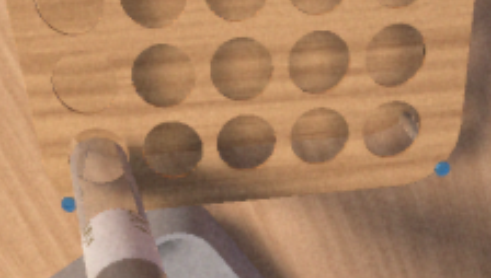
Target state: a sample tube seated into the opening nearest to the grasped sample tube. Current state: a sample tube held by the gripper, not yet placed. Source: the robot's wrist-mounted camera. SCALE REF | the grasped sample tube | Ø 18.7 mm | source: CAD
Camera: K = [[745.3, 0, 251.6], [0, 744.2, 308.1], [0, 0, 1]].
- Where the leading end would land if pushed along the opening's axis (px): x=99, y=161
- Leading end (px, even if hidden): x=98, y=163
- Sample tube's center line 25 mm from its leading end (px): x=106, y=195
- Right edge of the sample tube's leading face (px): x=124, y=167
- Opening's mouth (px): x=98, y=157
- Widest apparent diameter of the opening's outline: 62 px
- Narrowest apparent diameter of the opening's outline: 56 px
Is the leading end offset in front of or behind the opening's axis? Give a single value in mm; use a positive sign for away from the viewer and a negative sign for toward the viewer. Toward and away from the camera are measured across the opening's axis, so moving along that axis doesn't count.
2
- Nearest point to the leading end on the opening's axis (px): x=98, y=159
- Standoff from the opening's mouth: 2 mm
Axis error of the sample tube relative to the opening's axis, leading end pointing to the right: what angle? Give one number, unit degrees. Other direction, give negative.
-9
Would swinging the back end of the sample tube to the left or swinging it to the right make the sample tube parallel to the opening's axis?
Left
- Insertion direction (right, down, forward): [-0.09, -0.57, 0.82]
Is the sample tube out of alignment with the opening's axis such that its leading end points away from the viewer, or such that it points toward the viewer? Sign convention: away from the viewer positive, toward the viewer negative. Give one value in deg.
4
